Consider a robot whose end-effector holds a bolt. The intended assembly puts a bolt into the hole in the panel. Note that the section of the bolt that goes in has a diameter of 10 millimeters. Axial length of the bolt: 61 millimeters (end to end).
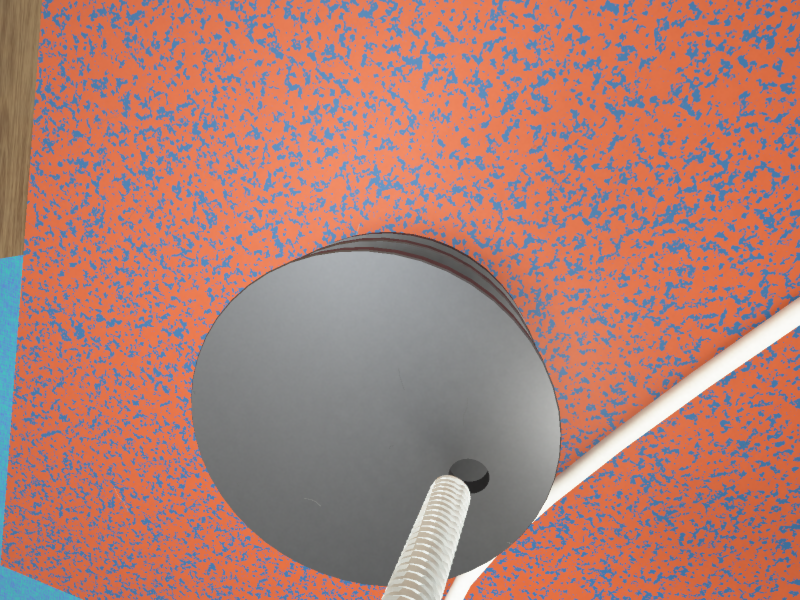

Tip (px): (450, 492)
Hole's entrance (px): (468, 476)
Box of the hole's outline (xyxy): [448, 458, 489, 493]
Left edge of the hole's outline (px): (448, 475)
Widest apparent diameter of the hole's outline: 41 px
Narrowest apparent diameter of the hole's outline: 35 px
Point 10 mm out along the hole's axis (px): (469, 503)
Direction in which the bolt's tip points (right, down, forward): [0.33, -0.18, 0.93]
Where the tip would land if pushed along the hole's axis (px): (451, 467)
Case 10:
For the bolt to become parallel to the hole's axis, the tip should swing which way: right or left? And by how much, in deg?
Left, 11°
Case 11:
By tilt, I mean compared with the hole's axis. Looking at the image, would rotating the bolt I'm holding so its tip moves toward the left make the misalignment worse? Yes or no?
No
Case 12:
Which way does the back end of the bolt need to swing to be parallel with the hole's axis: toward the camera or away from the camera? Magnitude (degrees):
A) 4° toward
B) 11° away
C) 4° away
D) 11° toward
C
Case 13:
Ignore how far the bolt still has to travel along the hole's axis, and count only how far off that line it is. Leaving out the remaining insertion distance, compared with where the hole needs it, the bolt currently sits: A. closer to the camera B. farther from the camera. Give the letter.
A
